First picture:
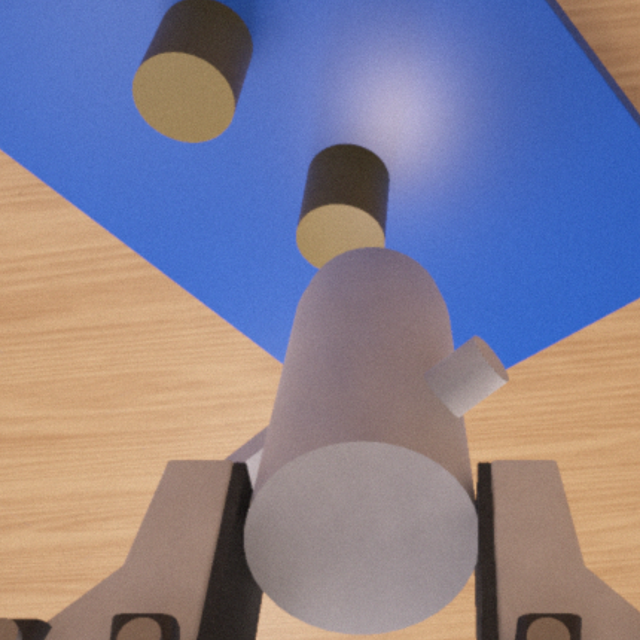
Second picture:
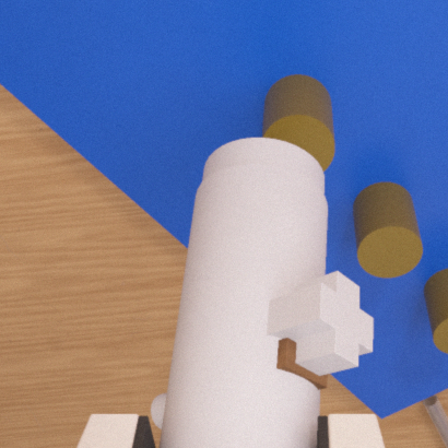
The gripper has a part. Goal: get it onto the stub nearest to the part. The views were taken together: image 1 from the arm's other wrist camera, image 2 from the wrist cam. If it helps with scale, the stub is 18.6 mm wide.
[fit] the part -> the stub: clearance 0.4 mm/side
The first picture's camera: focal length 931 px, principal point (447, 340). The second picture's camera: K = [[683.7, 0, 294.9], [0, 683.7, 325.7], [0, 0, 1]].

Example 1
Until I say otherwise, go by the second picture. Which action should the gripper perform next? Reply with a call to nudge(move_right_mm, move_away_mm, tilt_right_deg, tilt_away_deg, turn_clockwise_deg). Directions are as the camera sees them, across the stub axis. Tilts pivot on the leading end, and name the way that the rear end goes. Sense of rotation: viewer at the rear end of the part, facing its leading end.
nudge(7.9, 3.0, 2, -20, 0)
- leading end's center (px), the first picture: (373, 312)
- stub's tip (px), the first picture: (340, 240)
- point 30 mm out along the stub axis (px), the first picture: (327, 341)
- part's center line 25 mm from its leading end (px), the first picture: (370, 369)
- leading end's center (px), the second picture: (264, 178)
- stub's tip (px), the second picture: (298, 149)
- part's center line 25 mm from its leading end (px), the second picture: (255, 272)
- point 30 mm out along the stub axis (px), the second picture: (298, 219)
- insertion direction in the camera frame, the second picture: [0.00, -0.70, 0.72]
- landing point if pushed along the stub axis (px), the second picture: (266, 137)
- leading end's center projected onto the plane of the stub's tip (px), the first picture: (378, 253)
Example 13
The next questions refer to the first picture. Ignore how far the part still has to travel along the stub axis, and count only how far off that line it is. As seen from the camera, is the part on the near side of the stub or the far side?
far
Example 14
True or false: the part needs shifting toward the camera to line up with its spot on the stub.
True
